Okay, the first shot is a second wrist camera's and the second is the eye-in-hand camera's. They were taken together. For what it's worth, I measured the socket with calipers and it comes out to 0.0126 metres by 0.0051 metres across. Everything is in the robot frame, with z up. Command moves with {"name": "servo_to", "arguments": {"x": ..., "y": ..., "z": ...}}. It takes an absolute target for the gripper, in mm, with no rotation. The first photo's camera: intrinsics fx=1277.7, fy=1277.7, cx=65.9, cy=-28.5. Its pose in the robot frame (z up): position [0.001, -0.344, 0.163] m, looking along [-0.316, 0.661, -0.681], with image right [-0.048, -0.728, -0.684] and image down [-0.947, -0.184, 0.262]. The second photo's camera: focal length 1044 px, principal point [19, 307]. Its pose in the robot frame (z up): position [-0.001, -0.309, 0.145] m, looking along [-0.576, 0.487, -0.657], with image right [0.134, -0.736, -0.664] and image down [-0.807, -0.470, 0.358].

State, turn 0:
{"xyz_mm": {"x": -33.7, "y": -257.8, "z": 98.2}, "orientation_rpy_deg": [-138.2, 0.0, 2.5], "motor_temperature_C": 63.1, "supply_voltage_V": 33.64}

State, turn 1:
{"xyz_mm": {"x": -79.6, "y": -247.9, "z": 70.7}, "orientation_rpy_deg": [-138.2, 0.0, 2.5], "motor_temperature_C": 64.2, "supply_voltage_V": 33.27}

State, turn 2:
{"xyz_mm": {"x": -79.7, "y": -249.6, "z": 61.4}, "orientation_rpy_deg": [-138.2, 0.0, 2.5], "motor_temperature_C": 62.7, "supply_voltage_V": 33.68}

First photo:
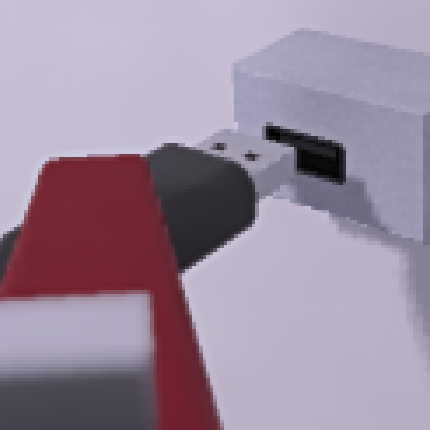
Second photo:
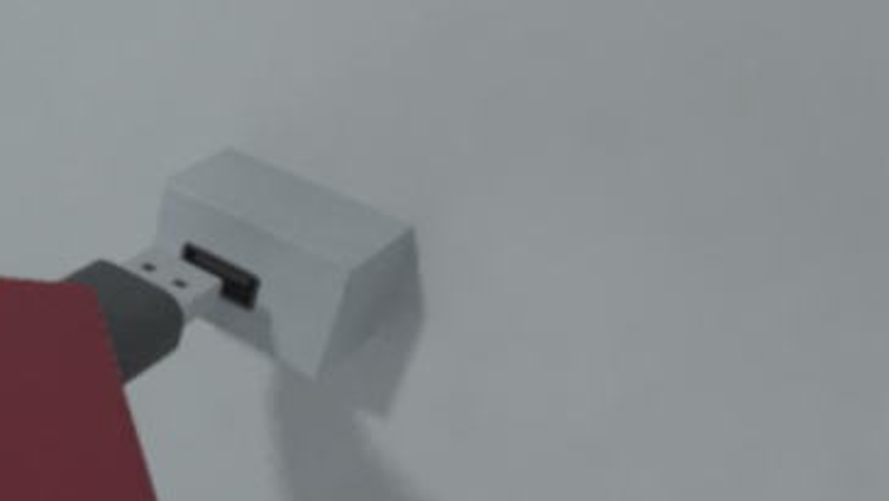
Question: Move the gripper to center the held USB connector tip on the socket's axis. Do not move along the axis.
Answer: {"name": "servo_to", "arguments": {"x": -84.2, "y": -249.8, "z": 61.4}}
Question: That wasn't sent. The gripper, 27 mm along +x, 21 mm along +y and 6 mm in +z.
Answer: {"name": "servo_to", "arguments": {"x": -52.7, "y": -228.6, "z": 67.4}}
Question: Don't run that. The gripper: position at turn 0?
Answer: {"x": -33.7, "y": -257.8, "z": 98.2}
